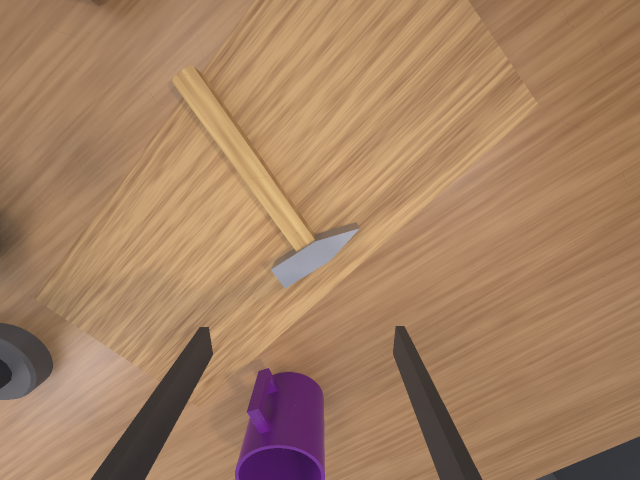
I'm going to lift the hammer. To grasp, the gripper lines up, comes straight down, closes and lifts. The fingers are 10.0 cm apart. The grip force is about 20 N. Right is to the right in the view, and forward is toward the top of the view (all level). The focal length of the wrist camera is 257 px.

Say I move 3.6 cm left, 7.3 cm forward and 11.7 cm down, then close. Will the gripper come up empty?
No

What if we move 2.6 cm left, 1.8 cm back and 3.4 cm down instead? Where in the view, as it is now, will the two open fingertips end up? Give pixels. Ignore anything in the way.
(196, 329) and (340, 328)

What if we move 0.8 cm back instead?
(213, 351) and (392, 351)

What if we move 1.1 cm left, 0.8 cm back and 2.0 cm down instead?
(208, 329) and (367, 328)
